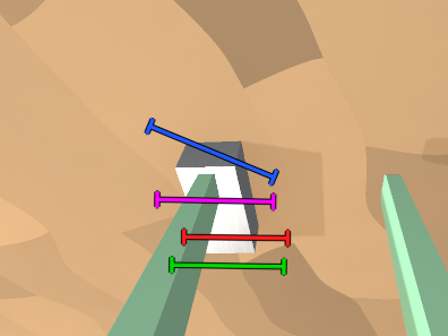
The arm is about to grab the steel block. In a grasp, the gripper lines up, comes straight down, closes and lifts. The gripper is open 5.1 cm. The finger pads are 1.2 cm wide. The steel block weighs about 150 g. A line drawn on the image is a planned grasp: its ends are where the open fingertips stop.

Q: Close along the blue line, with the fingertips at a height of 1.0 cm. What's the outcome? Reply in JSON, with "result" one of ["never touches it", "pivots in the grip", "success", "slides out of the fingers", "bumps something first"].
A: {"result": "slides out of the fingers"}
